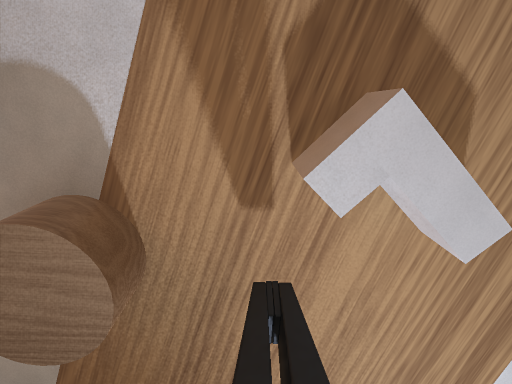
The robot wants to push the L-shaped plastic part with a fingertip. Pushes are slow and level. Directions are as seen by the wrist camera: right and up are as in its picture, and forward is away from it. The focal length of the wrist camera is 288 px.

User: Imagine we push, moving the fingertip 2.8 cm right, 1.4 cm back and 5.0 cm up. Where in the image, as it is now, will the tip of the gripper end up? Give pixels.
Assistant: (343, 178)

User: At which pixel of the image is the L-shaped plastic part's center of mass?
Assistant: (394, 173)

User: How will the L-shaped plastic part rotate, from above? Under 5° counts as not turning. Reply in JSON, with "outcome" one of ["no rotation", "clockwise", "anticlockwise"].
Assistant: {"outcome": "clockwise"}

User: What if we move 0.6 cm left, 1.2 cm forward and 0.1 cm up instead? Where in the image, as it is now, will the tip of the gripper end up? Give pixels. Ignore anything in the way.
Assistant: (257, 283)

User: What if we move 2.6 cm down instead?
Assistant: (270, 353)
